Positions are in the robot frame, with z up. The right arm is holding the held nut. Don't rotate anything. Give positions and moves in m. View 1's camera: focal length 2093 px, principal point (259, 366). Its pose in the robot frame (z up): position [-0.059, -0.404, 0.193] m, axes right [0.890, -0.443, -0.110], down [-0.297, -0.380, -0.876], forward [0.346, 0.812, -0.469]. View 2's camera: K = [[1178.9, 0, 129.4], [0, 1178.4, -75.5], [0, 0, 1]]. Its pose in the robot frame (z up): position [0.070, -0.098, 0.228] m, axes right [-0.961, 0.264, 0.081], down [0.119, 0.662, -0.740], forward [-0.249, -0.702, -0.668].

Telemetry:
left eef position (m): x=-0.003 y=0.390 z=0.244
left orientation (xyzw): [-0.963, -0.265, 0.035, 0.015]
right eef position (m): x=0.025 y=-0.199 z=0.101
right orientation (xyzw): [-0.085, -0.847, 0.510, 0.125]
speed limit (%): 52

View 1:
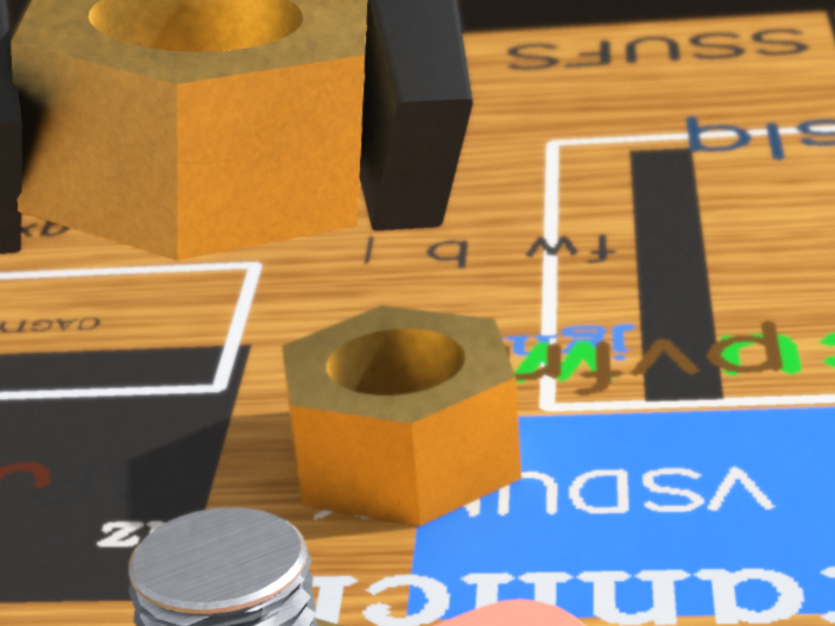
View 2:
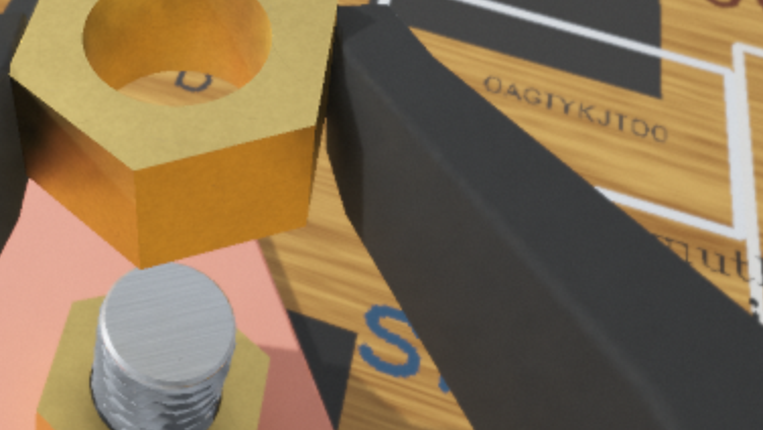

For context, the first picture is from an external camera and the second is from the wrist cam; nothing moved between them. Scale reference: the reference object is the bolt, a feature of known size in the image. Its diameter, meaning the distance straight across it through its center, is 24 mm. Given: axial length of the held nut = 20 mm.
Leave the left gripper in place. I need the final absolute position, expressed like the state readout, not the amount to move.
x=-0.003 y=0.390 z=0.244
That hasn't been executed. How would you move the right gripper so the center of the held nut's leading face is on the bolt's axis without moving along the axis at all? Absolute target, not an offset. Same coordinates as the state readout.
x=0.021 y=-0.199 z=0.101
